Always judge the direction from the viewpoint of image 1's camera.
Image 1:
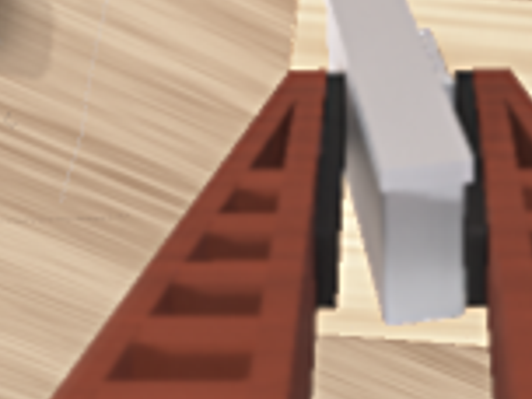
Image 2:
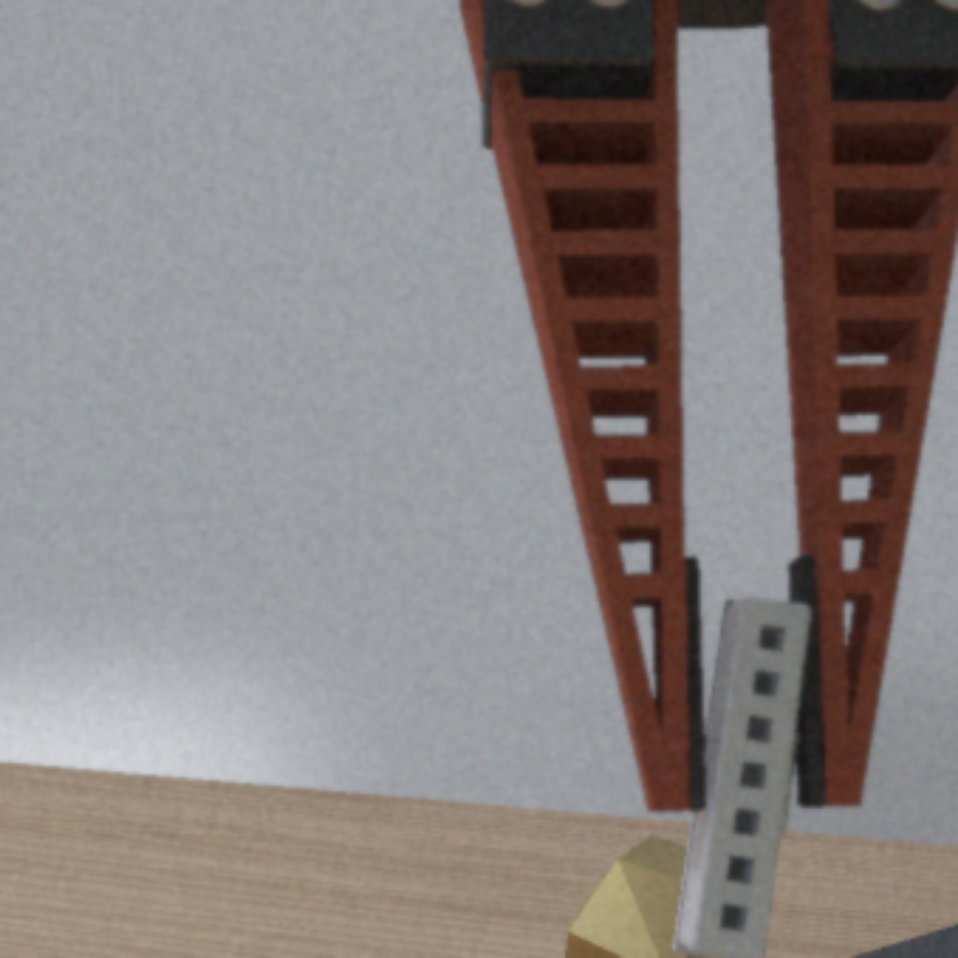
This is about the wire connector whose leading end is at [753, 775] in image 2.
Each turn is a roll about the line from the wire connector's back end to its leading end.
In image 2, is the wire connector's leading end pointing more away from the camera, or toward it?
Toward

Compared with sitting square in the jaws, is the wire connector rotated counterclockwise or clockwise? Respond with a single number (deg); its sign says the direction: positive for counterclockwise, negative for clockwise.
10.3

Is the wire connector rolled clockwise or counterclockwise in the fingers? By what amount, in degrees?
Counterclockwise, 10.3 degrees
